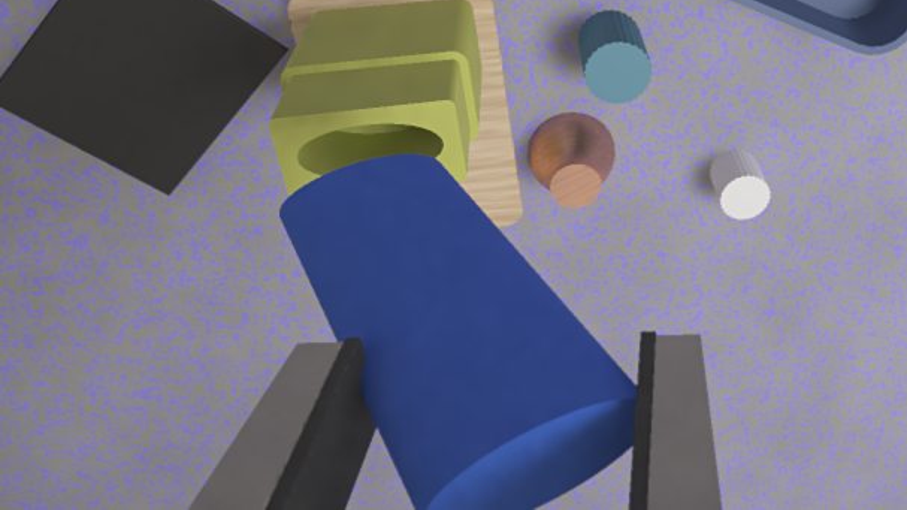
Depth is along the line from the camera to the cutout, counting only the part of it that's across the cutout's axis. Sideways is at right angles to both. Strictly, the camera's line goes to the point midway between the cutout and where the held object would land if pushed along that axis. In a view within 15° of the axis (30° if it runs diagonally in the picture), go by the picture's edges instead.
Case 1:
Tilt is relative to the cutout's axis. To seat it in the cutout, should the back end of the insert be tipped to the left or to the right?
left

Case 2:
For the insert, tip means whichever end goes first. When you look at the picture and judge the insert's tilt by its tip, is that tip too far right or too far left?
The tip is too far left.

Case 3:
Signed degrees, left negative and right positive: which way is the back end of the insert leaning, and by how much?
+20°

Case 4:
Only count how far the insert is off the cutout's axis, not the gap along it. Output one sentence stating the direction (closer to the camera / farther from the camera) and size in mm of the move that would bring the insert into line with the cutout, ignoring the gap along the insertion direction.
Move it 12 mm farther from the camera.

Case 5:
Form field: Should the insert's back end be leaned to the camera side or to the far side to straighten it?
The back end should be leaned 12° to the far side.

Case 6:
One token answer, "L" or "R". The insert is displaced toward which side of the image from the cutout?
R

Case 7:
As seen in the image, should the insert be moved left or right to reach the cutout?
Left
